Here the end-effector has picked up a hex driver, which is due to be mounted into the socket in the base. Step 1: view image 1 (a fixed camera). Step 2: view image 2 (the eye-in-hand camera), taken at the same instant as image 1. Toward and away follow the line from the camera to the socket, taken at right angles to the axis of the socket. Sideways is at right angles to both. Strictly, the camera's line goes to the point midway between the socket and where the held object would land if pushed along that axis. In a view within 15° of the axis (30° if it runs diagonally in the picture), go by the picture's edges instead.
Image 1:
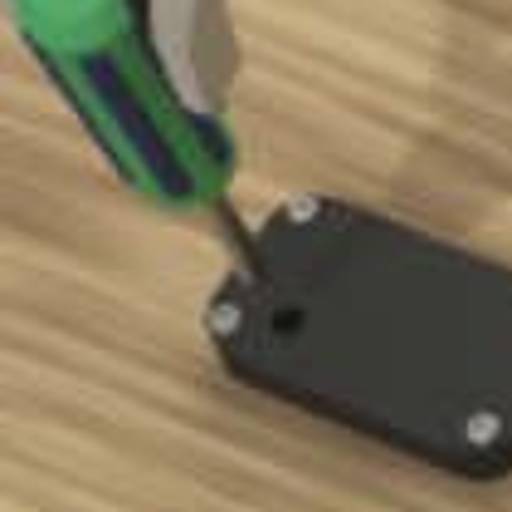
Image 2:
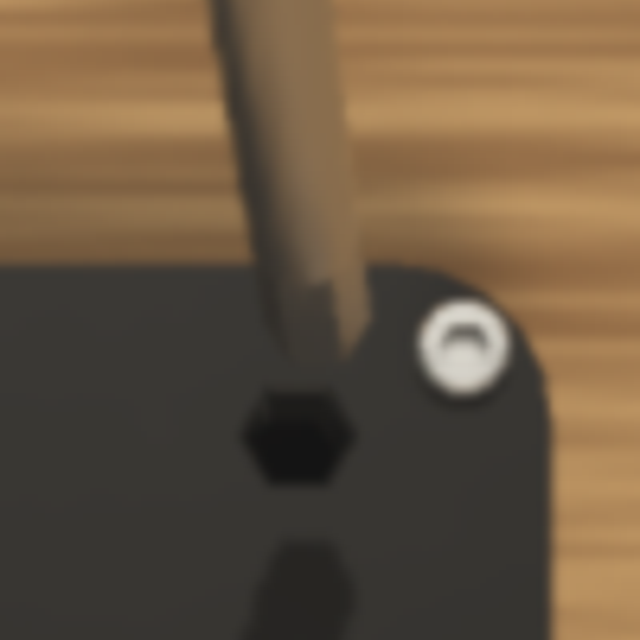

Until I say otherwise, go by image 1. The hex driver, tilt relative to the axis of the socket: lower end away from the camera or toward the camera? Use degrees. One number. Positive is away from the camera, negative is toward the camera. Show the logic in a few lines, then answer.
If it were straight, the hex driver would be seen about 37° from end-on
It's seen about 25° from end-on
Its upper end leans 37 - 25 = 12° toward the camera, so its lower end points away from the camera
Answer: 12
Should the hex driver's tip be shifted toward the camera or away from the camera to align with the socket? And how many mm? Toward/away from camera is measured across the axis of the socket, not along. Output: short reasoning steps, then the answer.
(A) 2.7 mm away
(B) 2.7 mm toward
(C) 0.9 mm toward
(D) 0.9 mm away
Image 1: lower end at [258, 272], socket at [287, 320]
Image 2: lower end at [317, 325], socket at [298, 435]
Let g be the gap along the axis, d the offset away from image 1's camera, and s the offset to the right in image 1
s ≈ -1.2 mm
In image 1 it looks 9.4 mm out along the axis: 0.59 g + 0.81 d = 9.4
In image 2 it looks -0.3 mm across the axis (right is positive): 0.91 d - 0.42 s = -0.3
Solving: g = 17.1 mm, d = -0.9 mm
Answer: D
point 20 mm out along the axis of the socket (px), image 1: [258, 257]
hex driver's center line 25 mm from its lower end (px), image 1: [223, 218]
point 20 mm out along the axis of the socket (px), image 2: [320, 336]
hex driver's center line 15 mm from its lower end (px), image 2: [296, 186]
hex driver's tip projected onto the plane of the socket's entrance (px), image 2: [298, 410]
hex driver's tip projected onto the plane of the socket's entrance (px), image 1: [283, 327]
